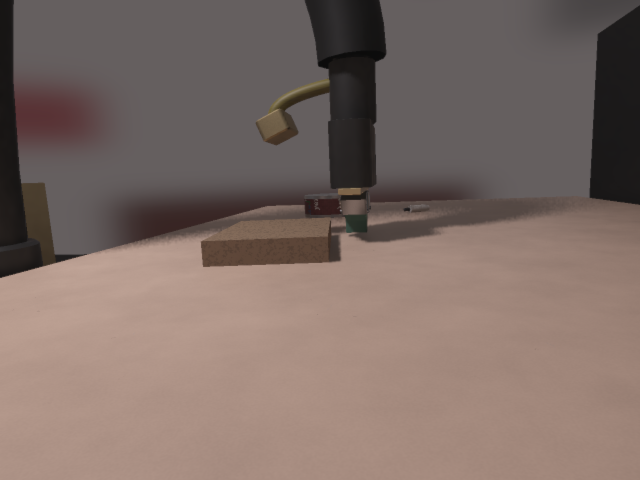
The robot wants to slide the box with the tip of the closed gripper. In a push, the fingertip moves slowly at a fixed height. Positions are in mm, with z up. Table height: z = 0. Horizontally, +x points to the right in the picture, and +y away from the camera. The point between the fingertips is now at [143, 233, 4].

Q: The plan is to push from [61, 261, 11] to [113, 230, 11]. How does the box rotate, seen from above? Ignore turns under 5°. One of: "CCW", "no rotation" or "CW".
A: CW
